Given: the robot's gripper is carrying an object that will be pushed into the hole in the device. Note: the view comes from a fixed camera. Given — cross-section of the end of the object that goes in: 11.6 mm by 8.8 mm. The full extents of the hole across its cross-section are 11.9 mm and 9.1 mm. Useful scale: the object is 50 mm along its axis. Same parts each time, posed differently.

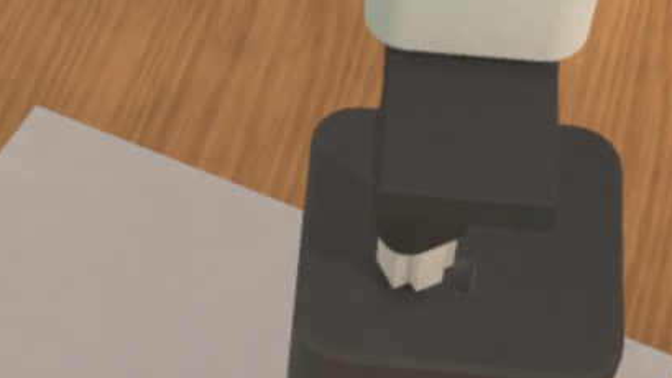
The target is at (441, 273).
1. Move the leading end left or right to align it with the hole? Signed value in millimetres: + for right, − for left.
+5.0
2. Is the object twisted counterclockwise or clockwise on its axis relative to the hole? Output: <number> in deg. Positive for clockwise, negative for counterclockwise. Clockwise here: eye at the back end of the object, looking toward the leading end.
-29.6

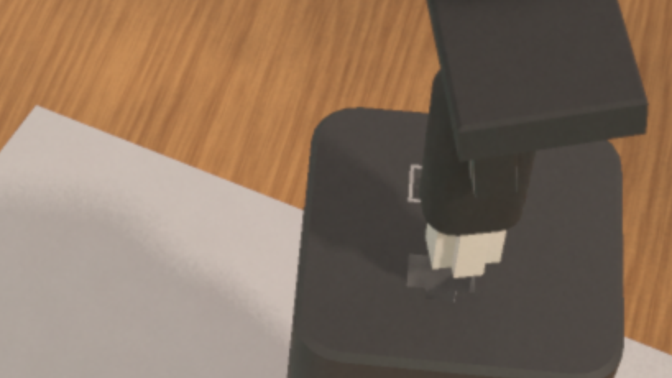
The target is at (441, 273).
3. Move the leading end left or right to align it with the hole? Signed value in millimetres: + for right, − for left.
-2.7
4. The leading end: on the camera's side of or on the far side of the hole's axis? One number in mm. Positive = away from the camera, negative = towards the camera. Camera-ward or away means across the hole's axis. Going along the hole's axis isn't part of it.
-1.3
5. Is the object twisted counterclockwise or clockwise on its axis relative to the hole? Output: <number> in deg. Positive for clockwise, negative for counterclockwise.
-12.4

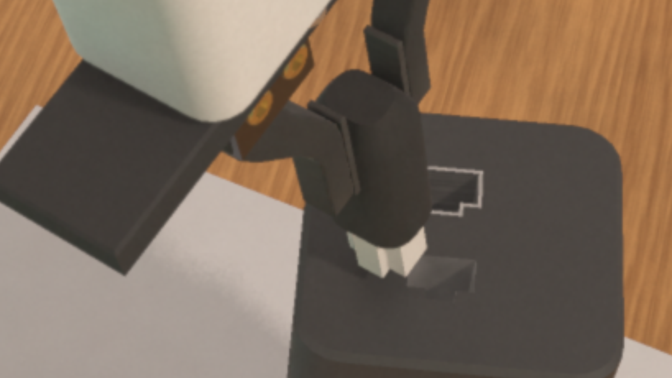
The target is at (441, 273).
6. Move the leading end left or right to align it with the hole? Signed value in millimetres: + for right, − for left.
+9.9
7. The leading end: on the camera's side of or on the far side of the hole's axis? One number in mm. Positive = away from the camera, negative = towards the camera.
0.0
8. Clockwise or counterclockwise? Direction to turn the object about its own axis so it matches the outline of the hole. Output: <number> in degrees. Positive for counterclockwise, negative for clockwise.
+30.3

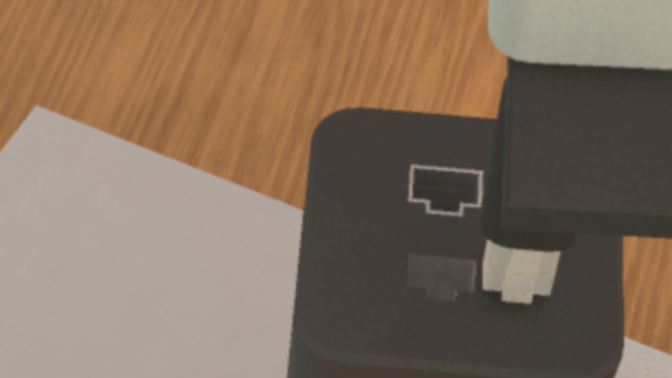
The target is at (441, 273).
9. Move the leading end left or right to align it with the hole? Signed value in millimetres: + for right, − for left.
-12.9
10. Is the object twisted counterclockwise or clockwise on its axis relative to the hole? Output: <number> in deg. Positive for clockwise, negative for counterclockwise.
0.0

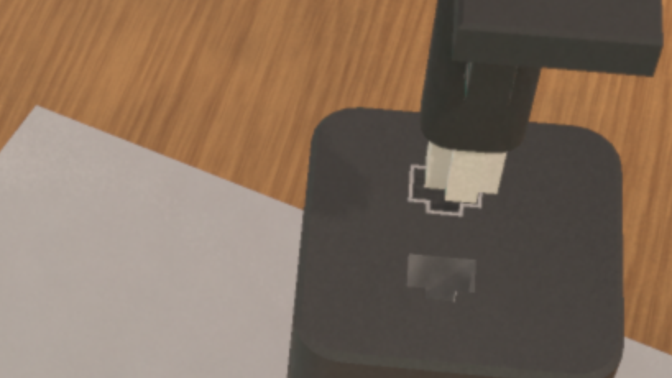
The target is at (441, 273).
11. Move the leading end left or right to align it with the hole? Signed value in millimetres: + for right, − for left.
0.0
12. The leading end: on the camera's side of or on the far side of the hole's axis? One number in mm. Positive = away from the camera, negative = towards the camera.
0.0
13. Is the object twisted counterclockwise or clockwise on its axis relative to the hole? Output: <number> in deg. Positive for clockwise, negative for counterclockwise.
0.0

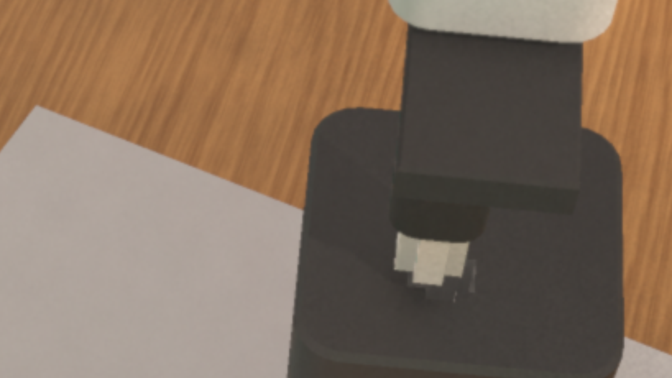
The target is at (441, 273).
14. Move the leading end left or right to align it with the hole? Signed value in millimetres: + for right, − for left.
+2.6
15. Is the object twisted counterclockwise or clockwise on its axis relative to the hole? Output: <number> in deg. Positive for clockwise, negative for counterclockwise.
+1.1

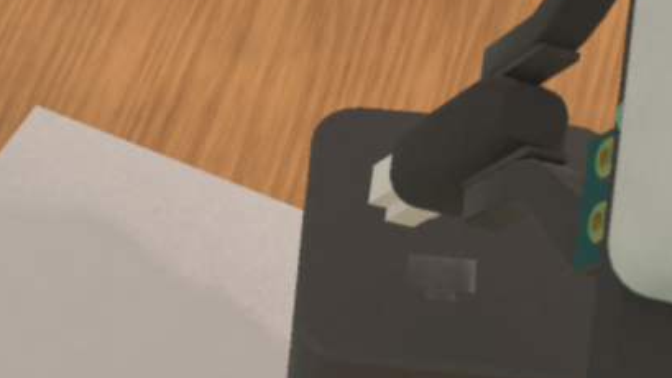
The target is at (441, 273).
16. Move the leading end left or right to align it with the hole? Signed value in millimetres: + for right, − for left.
+8.9
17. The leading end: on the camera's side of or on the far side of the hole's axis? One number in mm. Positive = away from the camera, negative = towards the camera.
+0.2
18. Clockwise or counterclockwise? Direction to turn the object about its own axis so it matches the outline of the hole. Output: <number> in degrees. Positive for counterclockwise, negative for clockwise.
0.0

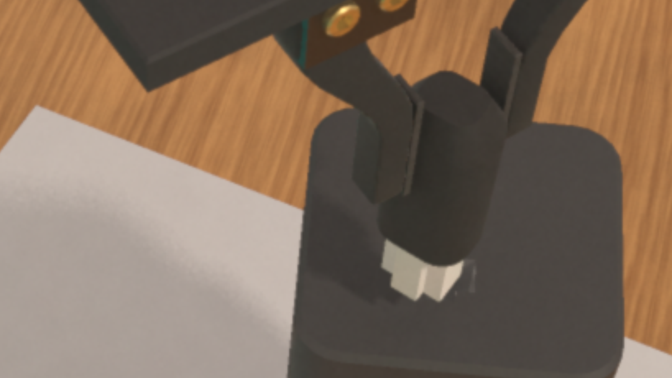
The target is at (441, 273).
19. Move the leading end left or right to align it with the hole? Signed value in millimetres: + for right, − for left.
+3.5
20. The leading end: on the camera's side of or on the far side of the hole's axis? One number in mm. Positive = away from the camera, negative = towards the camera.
-7.2
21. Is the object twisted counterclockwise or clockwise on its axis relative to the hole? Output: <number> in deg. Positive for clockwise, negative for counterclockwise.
+30.0
